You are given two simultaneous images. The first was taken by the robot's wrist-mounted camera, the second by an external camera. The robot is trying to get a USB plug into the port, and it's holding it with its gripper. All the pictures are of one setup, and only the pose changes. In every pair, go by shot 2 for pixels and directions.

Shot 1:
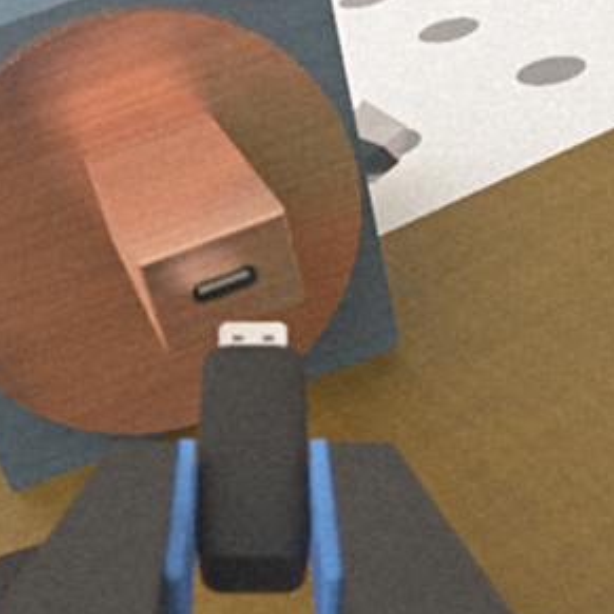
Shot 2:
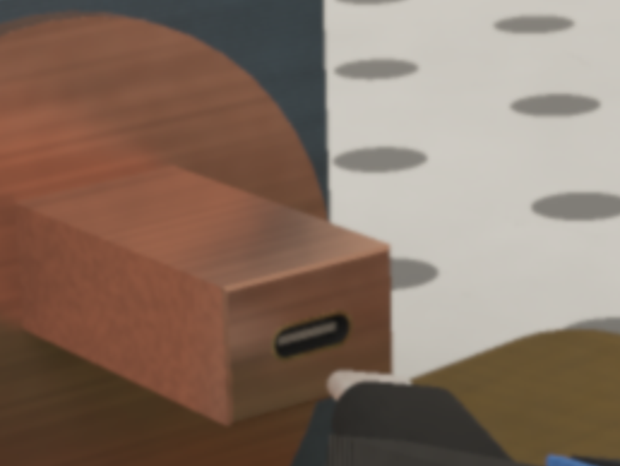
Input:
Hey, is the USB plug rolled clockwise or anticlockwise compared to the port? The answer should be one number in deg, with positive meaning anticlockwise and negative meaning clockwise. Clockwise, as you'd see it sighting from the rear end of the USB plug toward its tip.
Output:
-13
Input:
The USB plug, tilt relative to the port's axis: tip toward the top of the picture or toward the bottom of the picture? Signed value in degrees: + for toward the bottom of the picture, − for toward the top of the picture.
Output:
-13
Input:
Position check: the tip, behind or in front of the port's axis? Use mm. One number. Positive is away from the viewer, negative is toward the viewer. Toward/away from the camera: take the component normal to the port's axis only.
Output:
2.2
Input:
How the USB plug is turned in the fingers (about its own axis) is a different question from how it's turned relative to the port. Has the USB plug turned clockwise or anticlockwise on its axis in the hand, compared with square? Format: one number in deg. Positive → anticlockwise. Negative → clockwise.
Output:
0
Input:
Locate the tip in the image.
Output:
(368, 384)
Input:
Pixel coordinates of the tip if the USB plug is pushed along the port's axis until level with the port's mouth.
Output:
(319, 364)
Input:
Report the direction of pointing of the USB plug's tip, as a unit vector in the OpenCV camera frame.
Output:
[-0.27, -0.45, 0.85]

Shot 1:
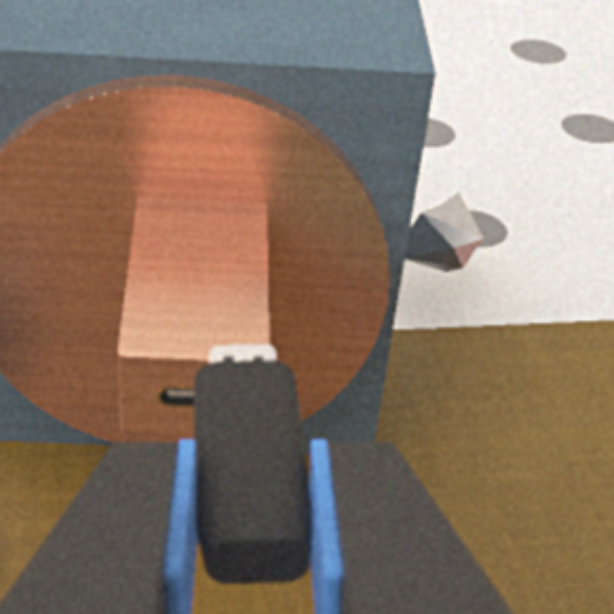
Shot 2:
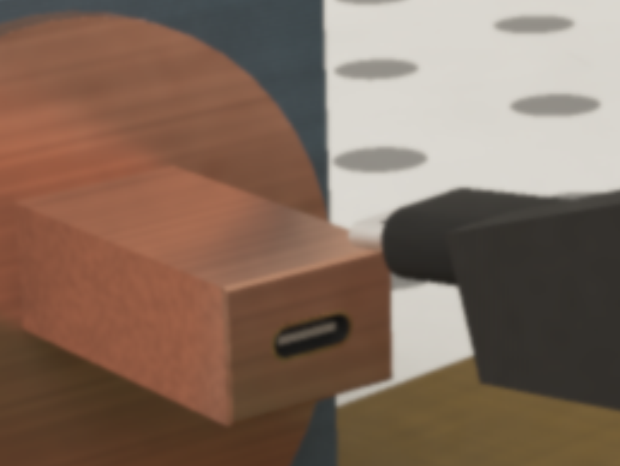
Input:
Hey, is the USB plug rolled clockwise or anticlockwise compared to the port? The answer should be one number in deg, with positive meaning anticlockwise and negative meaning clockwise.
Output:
3
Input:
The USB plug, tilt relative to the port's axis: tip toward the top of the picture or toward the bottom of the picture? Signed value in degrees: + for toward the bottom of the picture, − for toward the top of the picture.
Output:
7
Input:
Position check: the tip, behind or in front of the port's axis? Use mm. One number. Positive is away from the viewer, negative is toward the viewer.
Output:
0.5
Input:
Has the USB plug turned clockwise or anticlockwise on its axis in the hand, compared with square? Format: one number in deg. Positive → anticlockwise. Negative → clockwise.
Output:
0
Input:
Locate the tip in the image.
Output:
(381, 226)
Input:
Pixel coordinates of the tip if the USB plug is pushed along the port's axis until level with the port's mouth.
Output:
(361, 218)
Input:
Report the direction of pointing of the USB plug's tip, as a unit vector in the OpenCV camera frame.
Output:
[-0.56, -0.19, 0.81]
